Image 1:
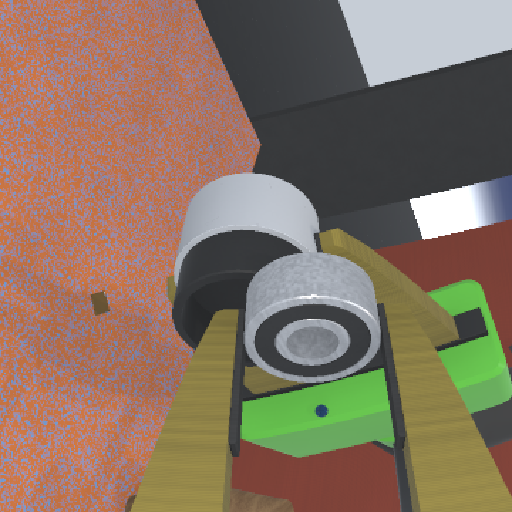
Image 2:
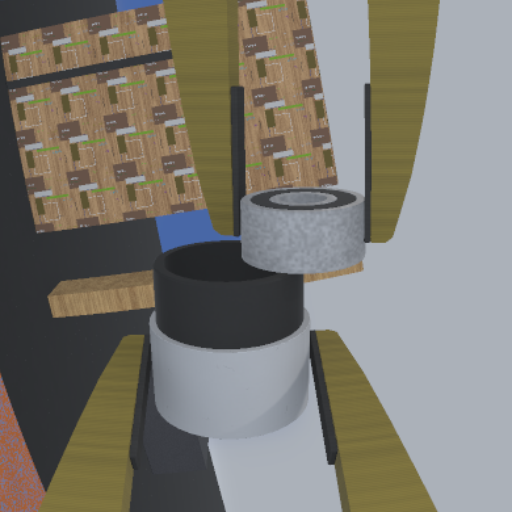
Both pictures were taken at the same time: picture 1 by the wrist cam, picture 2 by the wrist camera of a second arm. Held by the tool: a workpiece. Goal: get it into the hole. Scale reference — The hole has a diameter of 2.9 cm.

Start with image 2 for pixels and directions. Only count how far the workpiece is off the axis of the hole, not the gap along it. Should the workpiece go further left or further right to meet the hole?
left
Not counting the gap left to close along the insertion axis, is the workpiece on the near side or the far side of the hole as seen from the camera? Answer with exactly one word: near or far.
far
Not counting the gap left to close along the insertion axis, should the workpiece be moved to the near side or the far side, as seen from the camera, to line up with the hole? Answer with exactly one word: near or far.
near
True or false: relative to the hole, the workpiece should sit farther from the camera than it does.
False
